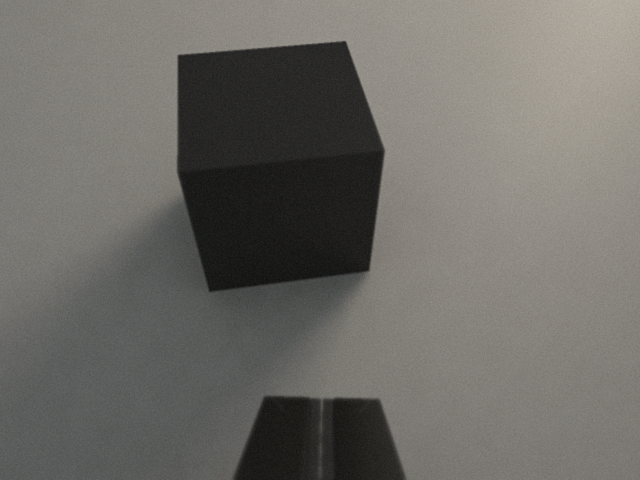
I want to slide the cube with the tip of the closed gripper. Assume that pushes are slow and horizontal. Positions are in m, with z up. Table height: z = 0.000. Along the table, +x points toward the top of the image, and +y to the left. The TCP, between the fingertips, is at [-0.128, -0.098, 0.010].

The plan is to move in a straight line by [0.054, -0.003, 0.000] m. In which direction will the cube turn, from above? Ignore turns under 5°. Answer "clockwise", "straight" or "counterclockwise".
counterclockwise

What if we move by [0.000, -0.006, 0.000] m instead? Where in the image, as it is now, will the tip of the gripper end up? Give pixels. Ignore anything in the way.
[355, 462]

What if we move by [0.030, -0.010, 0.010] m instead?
[376, 275]

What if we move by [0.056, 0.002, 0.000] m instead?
[313, 211]
